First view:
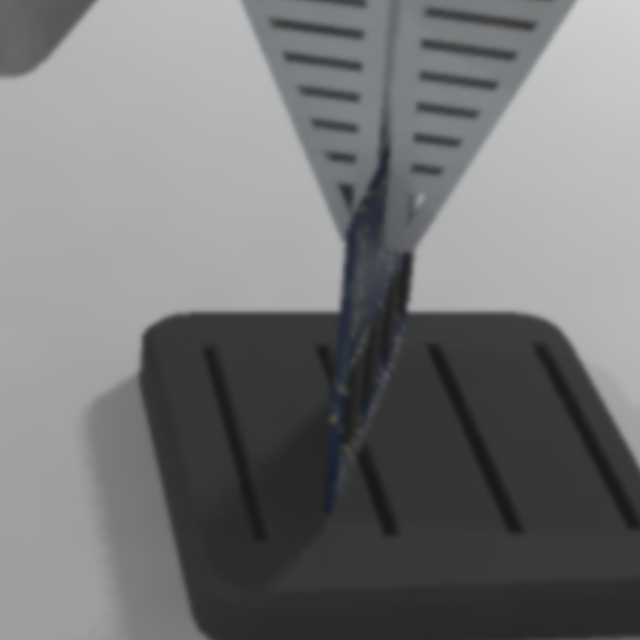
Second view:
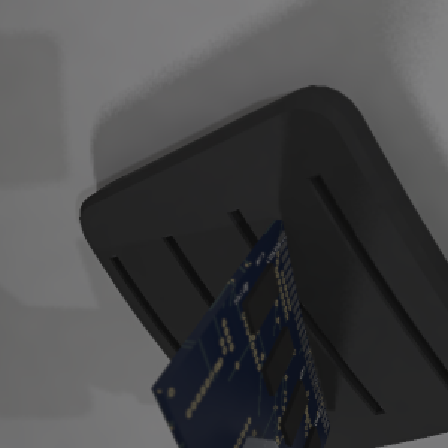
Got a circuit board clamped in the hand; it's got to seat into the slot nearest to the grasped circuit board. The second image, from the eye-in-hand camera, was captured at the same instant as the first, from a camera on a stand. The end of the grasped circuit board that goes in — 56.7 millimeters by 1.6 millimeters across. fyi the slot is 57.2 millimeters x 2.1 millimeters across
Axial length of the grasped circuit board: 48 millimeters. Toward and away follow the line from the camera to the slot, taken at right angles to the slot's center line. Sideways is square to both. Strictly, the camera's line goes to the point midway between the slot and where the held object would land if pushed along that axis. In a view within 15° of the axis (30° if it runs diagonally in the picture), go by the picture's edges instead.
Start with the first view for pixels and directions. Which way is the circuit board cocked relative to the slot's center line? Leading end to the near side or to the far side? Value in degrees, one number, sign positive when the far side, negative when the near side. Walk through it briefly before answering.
If it were straight, the circuit board would be seen about 59° from end-on
It's seen about 59° from end-on
Its tail end leans 59 - 59 = 0°
Answer: 0
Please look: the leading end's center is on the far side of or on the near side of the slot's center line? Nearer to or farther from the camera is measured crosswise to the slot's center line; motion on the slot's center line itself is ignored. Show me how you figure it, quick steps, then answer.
The first view: leading end at [366, 419], slot at [354, 433]
The second view: leading end at [303, 337], slot at [309, 324]
Let g be the gap along the axis, d the offset away from the first view's camera, and s the offset to the right in the first view
s ≈ 1.6 mm
In the first view it looks 2.5 mm out along the axis: 0.86 g + 0.52 d = 2.5
In the second view it looks 0.0 mm across the axis (right is positive): 0.6 d - 0.8 s = 0.0
Solving: g = 1.6 mm, d = 2.1 mm
Answer: Far side
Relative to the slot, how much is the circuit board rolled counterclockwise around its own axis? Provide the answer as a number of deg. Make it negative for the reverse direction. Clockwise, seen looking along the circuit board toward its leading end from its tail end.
-23
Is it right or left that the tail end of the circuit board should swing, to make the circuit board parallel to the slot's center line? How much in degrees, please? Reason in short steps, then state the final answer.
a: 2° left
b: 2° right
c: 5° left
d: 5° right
Leading end at [366, 419]
30 mm back along its center line: [381, 253]
If it were straight, that would be at [387, 253]
The difference has a component of 6.2 px left
At about 6.5 px/mm, that's 6.2 / 6.5 = 1.0 mm
Its tail end leans asin(1.0 / 30) = 2° that way, so its leading end points right
Answer: b
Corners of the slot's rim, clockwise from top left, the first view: [316, 346], [328, 346], [398, 533], [384, 534]
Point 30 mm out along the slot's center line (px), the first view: [375, 267]
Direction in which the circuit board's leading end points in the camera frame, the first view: [-0.11, 0.88, 0.47]
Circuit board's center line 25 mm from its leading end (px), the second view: [266, 421]
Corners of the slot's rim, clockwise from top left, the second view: [230, 214], [238, 211], [382, 410], [374, 412]
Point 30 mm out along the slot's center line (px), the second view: [260, 427]
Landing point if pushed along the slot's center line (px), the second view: [306, 332]
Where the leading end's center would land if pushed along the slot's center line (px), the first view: [365, 428]
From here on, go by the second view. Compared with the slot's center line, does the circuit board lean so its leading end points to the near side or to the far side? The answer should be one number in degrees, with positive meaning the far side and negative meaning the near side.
1
